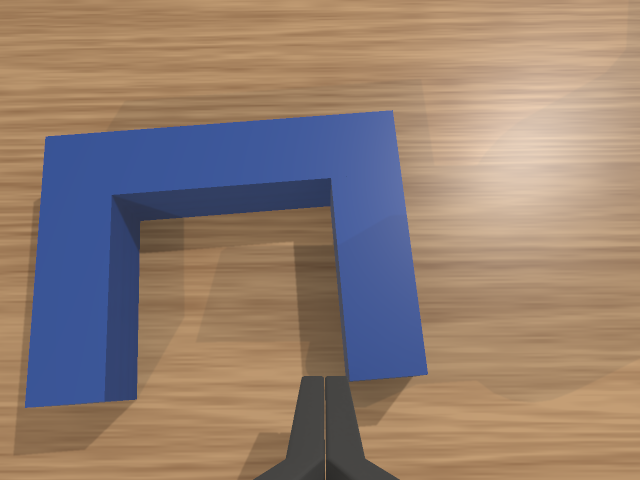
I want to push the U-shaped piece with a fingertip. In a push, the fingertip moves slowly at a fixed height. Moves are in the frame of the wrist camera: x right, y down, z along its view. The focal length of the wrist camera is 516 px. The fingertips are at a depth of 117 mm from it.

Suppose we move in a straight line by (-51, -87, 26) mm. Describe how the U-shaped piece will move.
It slides along with almost no turn.

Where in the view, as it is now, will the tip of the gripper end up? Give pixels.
(139, 70)

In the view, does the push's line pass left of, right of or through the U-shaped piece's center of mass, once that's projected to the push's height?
Through it
